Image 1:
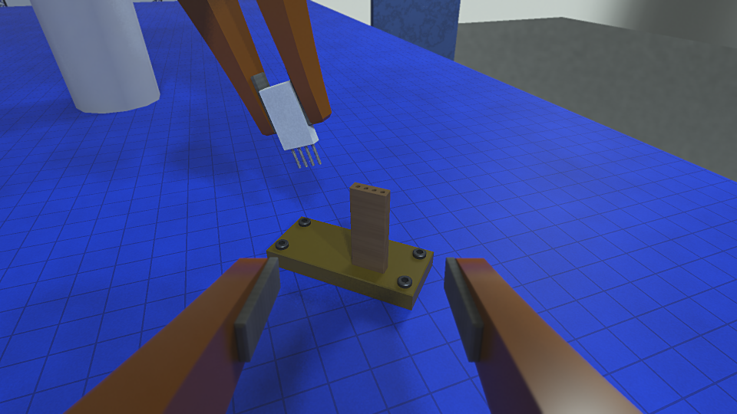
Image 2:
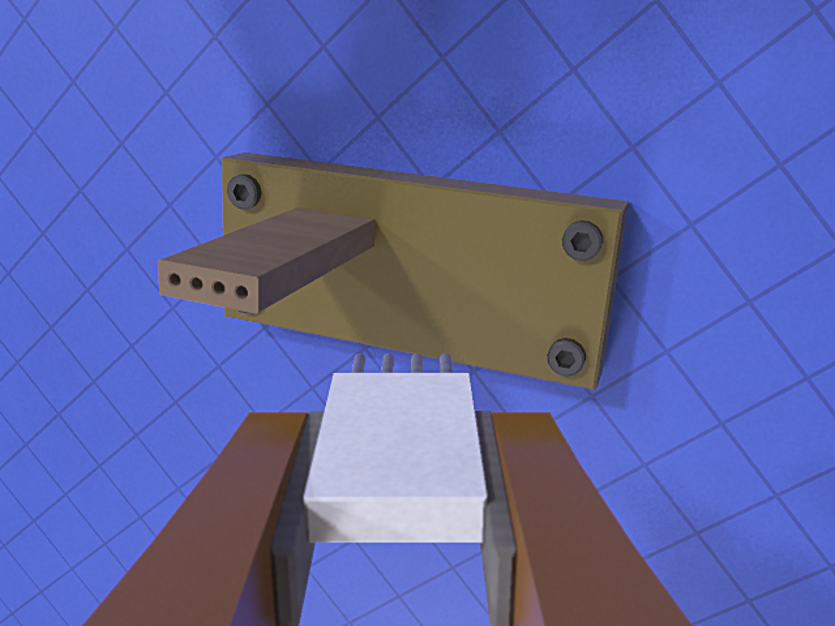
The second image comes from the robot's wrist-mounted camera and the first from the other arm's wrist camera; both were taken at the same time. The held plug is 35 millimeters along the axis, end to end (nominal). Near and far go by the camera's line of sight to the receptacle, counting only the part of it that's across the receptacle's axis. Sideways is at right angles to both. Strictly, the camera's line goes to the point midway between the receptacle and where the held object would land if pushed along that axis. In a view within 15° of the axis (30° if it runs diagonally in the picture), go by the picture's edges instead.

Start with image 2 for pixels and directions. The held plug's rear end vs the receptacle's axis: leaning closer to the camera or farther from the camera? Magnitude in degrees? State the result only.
Closer, 16°
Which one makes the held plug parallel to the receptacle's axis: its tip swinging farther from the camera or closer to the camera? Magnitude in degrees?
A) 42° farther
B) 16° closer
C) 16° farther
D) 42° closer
B
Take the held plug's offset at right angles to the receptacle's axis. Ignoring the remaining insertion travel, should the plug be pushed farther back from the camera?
Yes.
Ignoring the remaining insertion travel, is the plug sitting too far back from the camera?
No.
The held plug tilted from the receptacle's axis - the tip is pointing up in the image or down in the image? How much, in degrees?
Up, 13°
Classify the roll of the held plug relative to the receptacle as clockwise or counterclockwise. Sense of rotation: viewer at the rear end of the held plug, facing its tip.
Counterclockwise
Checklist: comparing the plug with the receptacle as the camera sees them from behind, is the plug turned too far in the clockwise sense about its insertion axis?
No
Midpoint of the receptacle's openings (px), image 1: [369, 189]
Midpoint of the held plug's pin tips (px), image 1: [309, 166]
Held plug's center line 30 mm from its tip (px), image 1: [281, 96]
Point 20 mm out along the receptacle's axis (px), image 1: [369, 141]
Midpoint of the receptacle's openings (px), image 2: [207, 286]
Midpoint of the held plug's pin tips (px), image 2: [402, 358]
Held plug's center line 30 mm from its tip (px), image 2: [396, 491]
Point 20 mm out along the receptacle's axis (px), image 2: [105, 333]
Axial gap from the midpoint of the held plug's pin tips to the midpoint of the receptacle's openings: 2.2 mm
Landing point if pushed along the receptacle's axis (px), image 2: [408, 352]
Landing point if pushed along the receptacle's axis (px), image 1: [310, 170]
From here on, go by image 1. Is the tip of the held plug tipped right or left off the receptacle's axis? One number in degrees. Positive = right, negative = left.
+17
